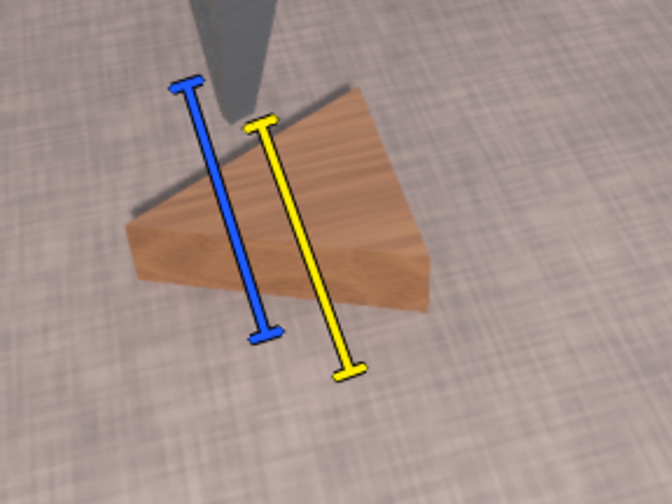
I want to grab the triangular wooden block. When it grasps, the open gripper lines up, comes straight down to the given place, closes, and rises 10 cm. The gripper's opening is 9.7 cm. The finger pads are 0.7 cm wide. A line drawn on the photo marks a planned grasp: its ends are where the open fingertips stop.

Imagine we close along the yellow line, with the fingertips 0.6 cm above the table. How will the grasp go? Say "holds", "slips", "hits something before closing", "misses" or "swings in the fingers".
holds
